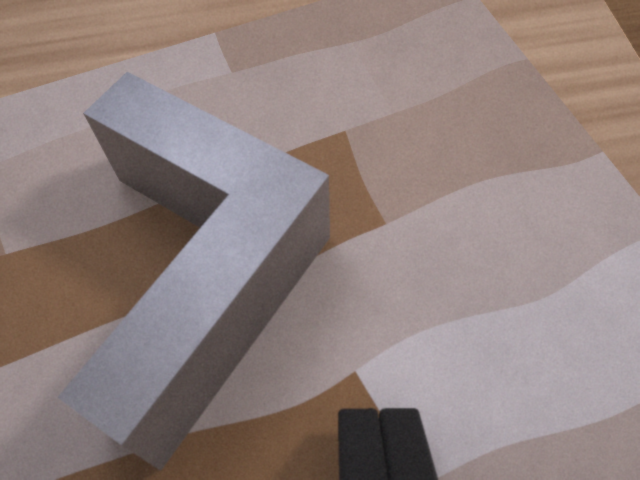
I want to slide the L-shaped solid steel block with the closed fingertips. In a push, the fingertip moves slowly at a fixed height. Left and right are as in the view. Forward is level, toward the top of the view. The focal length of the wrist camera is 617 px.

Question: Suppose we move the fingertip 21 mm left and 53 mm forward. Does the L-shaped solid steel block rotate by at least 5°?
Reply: Yes
